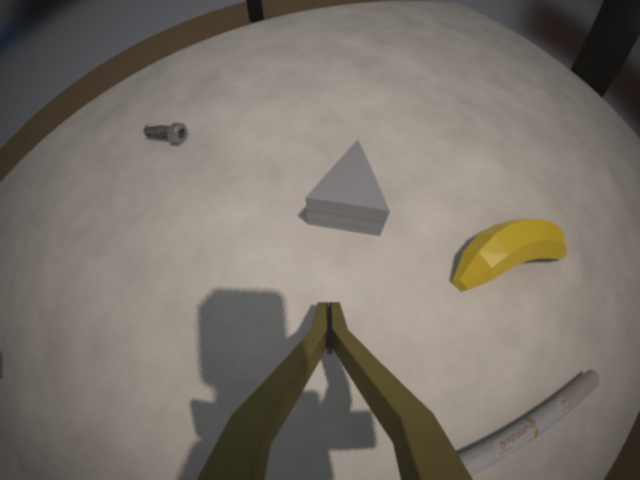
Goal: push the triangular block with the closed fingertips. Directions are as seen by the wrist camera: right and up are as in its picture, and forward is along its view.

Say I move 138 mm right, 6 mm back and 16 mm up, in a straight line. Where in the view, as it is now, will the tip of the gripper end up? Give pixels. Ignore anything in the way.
(549, 270)

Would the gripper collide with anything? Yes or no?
No

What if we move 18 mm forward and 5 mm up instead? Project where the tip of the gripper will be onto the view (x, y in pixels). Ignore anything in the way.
(327, 293)
